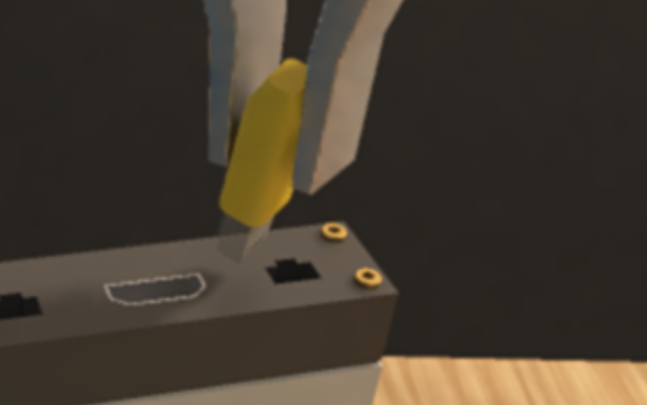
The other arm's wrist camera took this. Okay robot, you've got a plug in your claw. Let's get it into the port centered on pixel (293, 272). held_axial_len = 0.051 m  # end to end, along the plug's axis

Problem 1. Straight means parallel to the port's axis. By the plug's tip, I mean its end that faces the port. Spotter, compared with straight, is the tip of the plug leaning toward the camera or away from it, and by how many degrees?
Away from the camera, 13°
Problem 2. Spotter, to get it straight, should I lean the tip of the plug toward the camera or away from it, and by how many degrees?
Toward the camera, 13°
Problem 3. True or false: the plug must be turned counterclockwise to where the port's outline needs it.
False
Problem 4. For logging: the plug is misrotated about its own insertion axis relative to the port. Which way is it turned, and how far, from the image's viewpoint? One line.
counterclockwise 39 degrees
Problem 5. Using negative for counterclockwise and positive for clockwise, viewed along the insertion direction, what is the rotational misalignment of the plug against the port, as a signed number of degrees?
-39°
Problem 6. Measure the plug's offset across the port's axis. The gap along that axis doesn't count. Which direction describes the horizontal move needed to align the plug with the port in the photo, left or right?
Right
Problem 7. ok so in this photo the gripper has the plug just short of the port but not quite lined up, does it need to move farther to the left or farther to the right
farther to the right
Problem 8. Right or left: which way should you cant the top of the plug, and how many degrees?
Left, 6 degrees
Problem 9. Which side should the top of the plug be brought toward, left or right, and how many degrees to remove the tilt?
Left, 6°
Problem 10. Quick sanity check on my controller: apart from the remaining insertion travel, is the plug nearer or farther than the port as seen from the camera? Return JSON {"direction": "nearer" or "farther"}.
{"direction": "nearer"}
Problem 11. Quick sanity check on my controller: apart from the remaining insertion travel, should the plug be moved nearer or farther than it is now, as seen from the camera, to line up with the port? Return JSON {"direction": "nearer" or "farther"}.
{"direction": "farther"}
